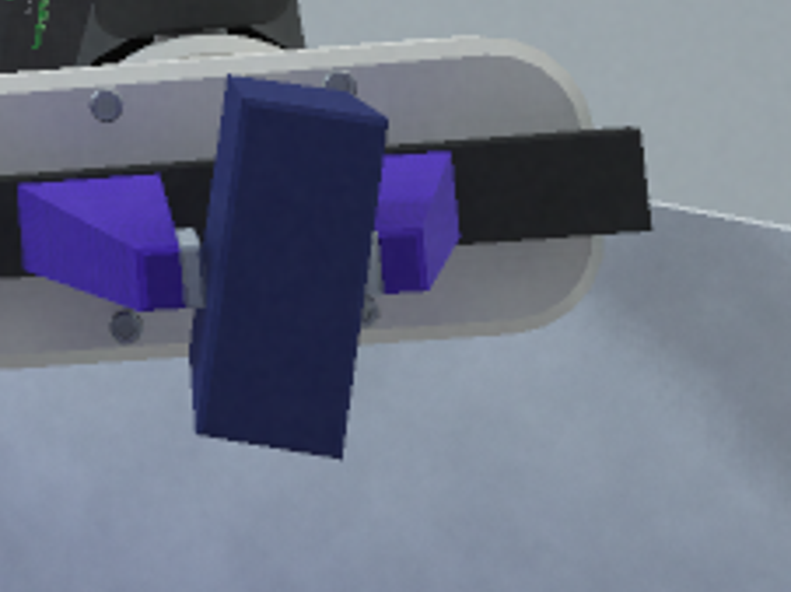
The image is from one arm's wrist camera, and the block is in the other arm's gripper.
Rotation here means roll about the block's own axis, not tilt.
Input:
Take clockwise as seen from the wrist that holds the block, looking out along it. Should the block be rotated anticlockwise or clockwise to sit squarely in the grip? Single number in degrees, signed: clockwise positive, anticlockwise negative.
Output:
13
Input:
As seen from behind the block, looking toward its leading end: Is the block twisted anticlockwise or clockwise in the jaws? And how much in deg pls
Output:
anticlockwise, 13 deg
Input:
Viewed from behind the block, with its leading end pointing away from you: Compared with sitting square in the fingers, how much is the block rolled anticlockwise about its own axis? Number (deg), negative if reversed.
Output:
13
